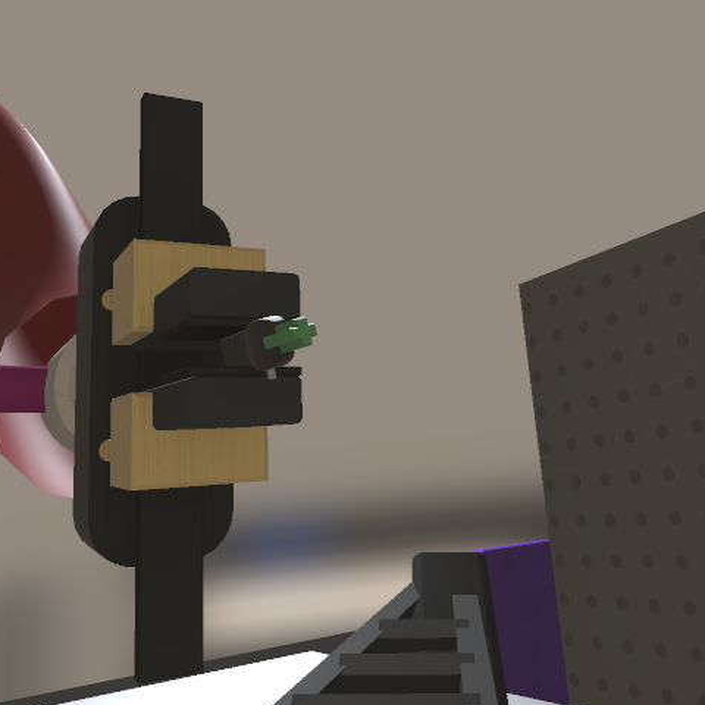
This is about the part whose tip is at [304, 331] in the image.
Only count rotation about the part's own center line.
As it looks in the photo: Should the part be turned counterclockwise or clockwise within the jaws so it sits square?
clockwise

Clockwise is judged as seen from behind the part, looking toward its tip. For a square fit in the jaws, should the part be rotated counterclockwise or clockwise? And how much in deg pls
14° counterclockwise
